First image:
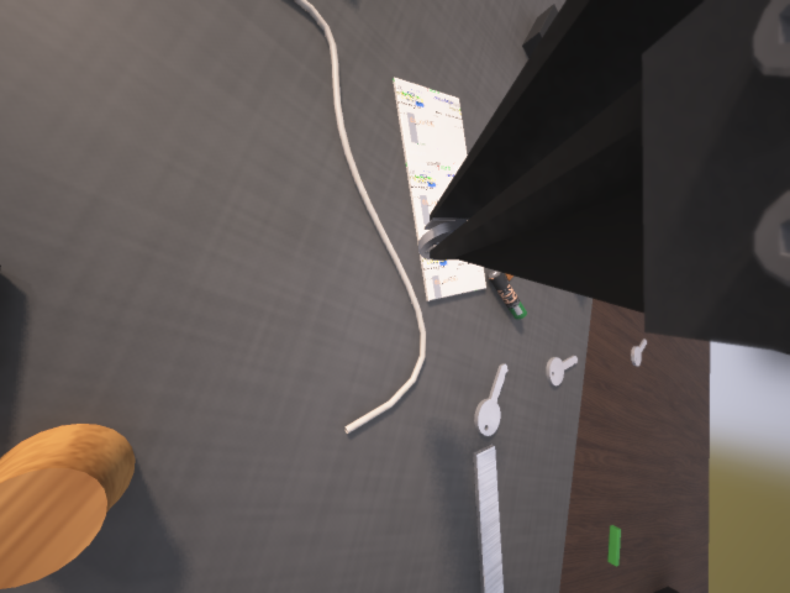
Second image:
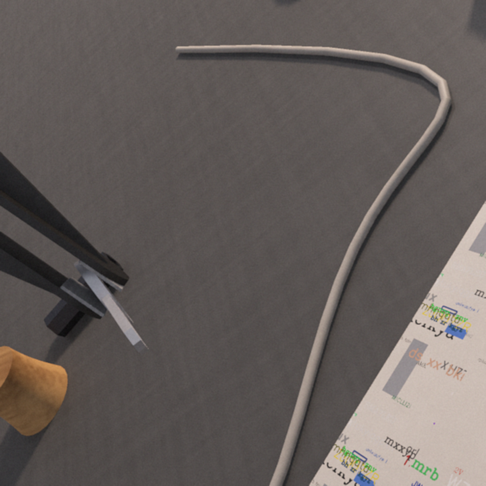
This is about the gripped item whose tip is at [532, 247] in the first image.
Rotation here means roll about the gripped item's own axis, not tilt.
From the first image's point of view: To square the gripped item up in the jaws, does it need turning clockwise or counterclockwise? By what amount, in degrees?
Clockwise, 19°
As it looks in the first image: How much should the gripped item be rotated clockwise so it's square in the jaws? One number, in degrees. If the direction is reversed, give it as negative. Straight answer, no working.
19
